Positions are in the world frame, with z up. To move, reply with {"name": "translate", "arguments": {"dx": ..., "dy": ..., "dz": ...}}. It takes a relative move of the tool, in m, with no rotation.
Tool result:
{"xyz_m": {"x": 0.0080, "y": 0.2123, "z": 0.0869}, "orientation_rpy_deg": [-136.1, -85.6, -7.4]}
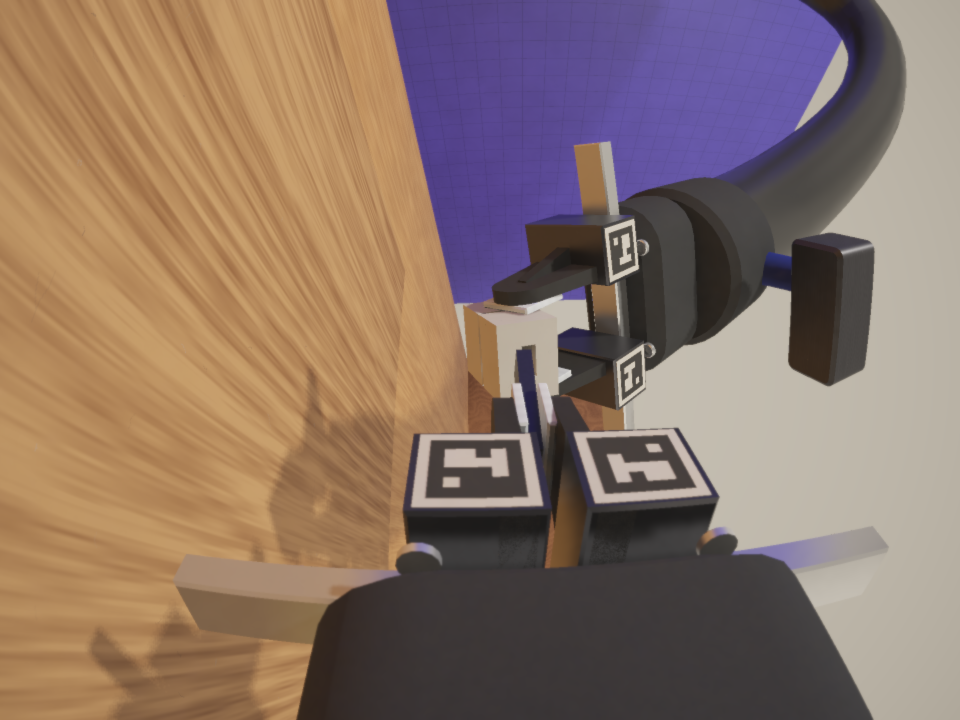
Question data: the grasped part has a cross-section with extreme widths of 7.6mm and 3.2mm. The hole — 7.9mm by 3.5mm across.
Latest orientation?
[-136.1, -85.6, -7.4]
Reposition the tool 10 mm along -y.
{"name": "translate", "arguments": {"dx": 0.0000, "dy": -0.0100, "dz": 0.0000}}
